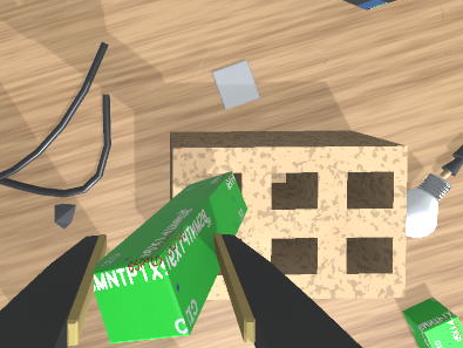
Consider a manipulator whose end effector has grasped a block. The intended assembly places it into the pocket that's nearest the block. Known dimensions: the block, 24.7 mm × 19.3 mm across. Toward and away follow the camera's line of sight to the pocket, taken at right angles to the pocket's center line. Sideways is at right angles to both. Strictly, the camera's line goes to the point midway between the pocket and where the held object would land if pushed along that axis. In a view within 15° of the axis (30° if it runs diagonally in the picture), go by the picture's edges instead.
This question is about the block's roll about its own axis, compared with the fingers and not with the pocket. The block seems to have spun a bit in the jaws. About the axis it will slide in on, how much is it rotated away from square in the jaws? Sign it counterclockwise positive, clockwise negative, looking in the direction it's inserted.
23°

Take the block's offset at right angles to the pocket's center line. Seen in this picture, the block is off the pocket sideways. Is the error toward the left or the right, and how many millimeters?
Toward the left, 2 mm

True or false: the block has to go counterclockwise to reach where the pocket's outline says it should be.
False.

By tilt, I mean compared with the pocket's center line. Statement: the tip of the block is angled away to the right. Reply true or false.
true

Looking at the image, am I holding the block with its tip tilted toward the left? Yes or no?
No

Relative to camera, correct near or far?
Far

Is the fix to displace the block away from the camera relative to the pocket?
Yes

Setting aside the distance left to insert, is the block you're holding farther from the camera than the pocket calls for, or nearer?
Nearer

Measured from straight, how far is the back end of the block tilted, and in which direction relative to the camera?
13°, toward the camera

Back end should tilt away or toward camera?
away
